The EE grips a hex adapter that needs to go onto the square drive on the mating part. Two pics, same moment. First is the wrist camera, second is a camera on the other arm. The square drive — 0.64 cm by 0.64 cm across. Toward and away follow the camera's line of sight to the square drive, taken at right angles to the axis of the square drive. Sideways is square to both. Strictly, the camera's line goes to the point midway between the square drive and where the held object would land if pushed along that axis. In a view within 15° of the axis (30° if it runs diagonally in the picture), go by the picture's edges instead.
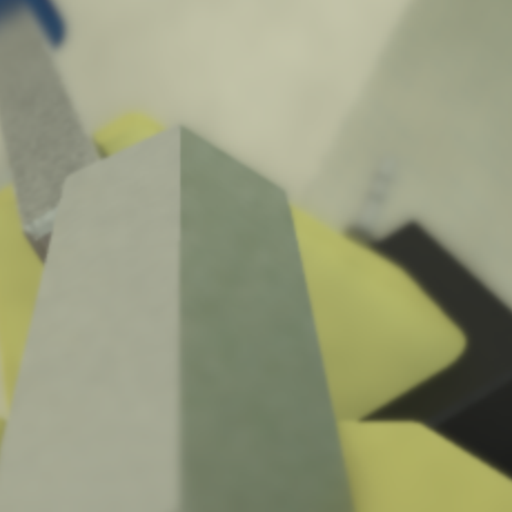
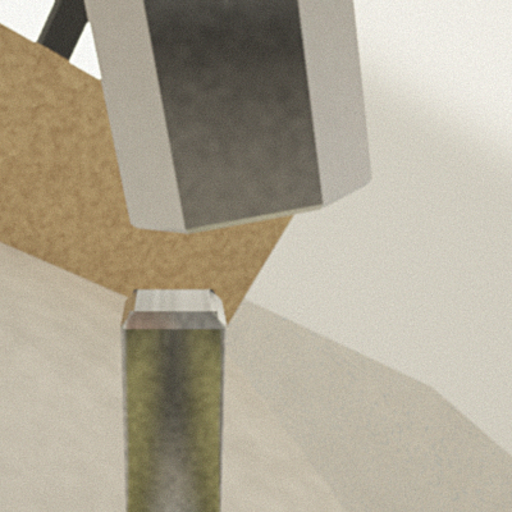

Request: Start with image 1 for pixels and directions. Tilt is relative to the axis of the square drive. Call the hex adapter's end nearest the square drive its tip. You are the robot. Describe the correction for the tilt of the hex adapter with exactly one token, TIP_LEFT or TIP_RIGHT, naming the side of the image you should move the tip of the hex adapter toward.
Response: TIP_LEFT

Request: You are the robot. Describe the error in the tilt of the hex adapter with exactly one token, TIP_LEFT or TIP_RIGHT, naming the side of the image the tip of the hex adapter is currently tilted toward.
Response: TIP_RIGHT

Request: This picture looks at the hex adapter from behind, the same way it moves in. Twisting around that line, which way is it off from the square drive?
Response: Clockwise.

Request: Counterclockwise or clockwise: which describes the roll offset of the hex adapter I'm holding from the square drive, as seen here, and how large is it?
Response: Clockwise, 33°.
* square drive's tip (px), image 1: x=91, y=247
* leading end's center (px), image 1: x=172, y=240
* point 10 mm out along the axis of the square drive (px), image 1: x=114, y=309
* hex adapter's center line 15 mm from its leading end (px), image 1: x=170, y=363
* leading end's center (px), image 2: x=250, y=207
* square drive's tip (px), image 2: x=173, y=299
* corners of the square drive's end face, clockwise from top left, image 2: x=133, y=288, x=213, y=288, x=217, y=312, x=129, y=312
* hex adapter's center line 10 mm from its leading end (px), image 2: x=222, y=26
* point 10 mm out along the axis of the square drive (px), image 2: x=173, y=131
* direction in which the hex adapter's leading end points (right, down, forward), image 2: [0.19, 0.92, 0.33]
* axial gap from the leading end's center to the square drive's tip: 5.7 mm
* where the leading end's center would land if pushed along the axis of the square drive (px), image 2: x=246, y=299
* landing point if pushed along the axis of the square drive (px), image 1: x=155, y=209
